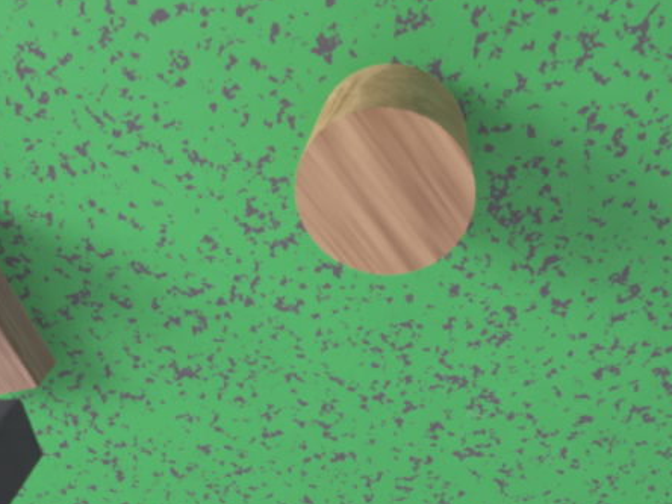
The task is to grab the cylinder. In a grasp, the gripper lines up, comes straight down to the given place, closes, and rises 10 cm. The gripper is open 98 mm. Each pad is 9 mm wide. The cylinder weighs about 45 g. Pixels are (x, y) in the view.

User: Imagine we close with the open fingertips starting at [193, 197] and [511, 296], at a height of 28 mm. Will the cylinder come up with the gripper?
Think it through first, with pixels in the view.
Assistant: Way in: clear.
The fingers overlap it by 16 mm from their tips.
They only catch its edge, so the first finger pushes it aside.
Answer: No
